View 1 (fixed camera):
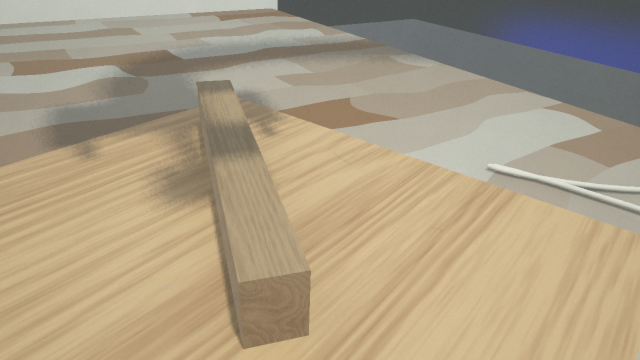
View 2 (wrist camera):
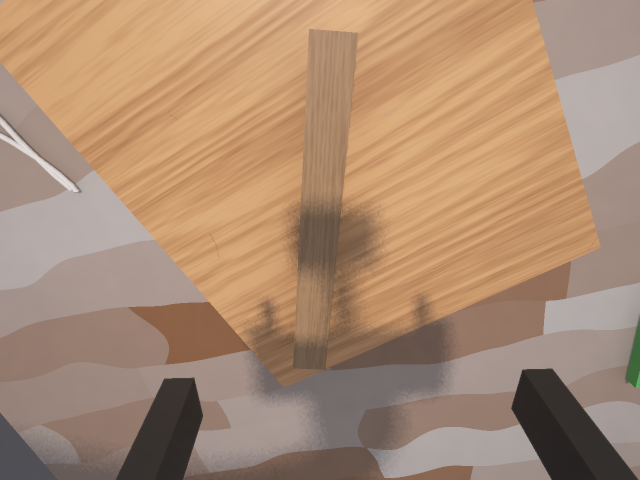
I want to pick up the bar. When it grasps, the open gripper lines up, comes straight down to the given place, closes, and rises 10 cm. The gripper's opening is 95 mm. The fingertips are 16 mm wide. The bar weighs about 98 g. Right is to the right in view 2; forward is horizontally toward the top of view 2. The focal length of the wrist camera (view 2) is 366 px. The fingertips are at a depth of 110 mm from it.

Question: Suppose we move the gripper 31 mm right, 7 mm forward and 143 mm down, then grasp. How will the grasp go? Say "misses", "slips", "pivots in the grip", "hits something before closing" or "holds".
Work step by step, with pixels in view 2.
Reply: Open fingertips: (309, 206) and (456, 202)
Their height above the table: 12 mm
Way in: a finger hits the bar at (307, 205).
Answer: hits something before closing

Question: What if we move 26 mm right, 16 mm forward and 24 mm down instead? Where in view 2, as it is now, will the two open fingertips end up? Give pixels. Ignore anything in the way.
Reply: (289, 304) and (568, 297)

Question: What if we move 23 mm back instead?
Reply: (209, 446) and (499, 438)

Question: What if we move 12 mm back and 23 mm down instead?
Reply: (221, 368) and (477, 362)

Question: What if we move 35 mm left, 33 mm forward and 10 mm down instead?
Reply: (69, 286) and (403, 277)

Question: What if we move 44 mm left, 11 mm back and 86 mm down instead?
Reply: (165, 276) and (346, 272)

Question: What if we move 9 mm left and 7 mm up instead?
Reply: (159, 416) and (495, 407)
